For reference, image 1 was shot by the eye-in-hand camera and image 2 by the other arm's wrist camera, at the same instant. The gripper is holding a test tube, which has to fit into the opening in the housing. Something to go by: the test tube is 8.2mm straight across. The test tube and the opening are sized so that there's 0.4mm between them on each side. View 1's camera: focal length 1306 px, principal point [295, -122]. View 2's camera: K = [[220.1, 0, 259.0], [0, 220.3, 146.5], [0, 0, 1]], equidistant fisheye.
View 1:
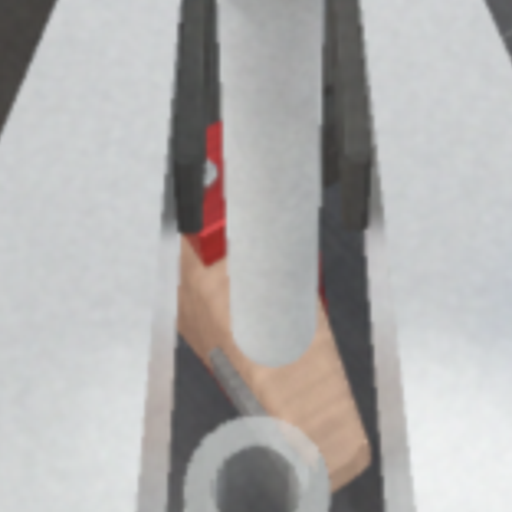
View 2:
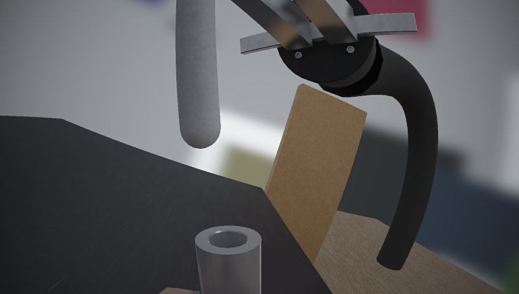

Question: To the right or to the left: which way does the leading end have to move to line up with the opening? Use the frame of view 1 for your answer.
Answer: left

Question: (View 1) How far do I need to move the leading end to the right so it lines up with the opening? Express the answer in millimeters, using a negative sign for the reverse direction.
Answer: -1.7

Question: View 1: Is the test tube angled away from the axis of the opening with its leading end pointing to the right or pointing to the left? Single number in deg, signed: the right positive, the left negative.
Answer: 1

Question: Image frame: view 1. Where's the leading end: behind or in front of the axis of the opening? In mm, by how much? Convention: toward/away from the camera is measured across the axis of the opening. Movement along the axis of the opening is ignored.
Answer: behind, 5.2 mm

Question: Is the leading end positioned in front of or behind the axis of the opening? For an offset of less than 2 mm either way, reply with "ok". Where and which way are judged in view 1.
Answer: behind

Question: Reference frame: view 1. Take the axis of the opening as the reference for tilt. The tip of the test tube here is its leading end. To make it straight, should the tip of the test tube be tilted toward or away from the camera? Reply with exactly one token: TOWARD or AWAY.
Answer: AWAY

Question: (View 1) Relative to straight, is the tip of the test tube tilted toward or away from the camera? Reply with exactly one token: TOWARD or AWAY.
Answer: TOWARD
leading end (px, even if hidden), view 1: [274, 346]
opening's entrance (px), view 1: [257, 488]
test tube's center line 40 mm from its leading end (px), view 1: [270, 44]
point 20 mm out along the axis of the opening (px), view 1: [256, 403]
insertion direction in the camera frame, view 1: [-0.02, 0.72, 0.69]
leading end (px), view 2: [202, 148]
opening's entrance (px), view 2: [228, 238]
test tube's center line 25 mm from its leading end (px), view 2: [195, 26]
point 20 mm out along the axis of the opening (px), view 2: [225, 152]
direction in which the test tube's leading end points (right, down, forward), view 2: [0.06, 0.98, 0.17]
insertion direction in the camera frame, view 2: [0.00, 1.00, 0.04]
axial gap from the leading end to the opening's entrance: 21.0 mm
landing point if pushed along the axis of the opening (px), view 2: [207, 244]
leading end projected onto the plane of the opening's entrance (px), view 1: [273, 438]

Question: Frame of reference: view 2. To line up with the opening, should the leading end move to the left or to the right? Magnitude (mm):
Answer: right, 4.8 mm

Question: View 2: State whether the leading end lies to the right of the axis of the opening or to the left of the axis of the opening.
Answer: left

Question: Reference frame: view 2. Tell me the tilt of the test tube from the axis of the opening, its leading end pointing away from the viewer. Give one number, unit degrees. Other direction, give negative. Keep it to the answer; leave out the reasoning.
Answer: 6

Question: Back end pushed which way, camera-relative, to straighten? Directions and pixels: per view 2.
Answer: Away from the camera.
